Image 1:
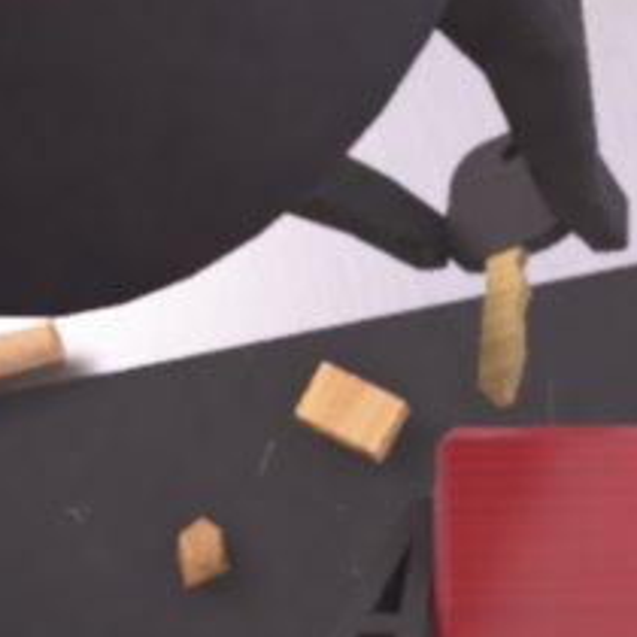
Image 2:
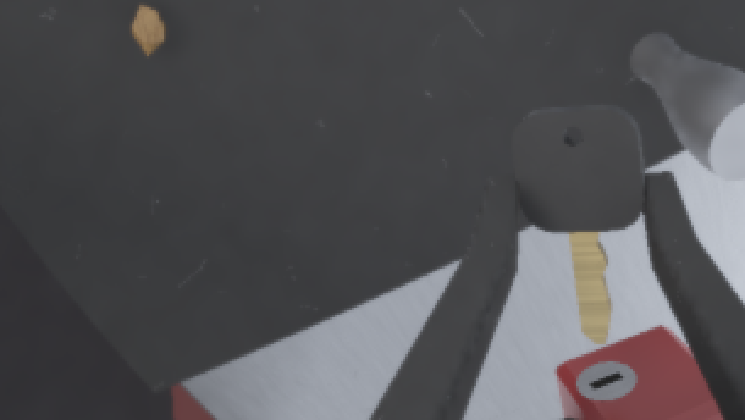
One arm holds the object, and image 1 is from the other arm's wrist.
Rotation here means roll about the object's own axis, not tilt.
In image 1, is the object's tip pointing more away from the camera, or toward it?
Toward
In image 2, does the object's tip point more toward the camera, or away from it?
Away
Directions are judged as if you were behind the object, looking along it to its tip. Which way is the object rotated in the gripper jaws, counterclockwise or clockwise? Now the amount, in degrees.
Clockwise, 13°
